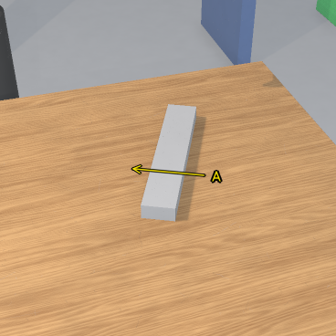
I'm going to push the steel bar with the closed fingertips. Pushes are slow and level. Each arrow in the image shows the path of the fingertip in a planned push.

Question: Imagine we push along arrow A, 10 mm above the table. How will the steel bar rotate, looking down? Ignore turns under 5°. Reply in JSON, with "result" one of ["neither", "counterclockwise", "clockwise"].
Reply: {"result": "clockwise"}
